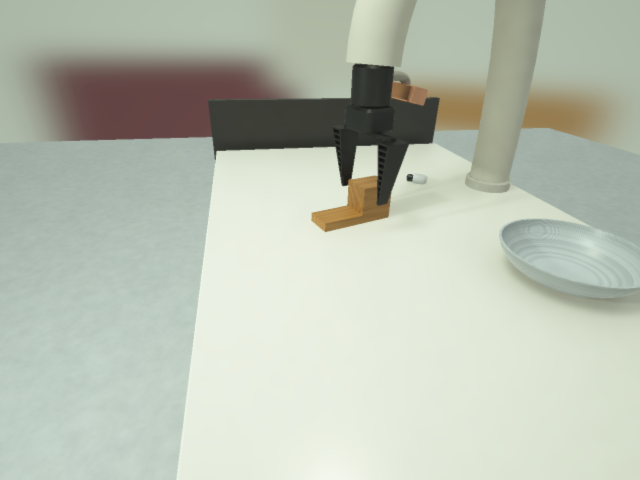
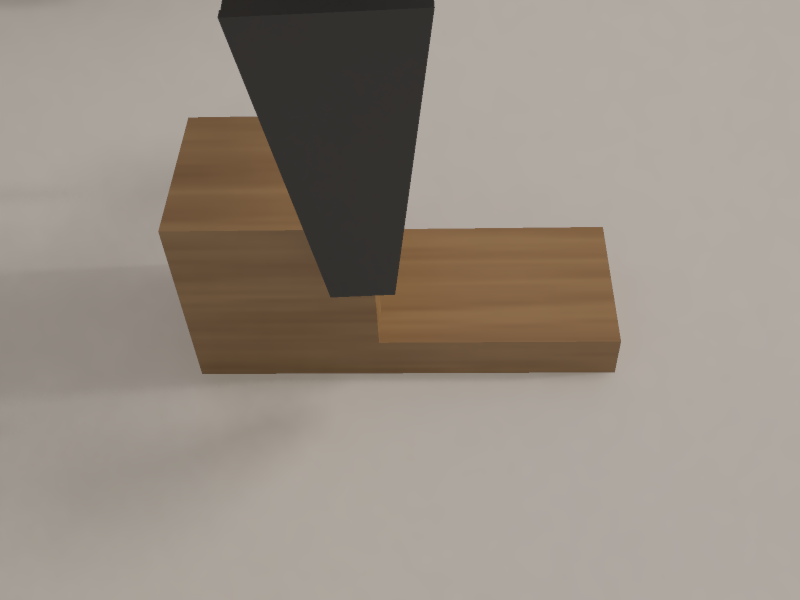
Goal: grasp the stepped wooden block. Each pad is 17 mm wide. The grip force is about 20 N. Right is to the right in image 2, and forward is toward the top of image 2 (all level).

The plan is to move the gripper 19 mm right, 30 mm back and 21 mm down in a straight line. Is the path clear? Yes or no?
Yes
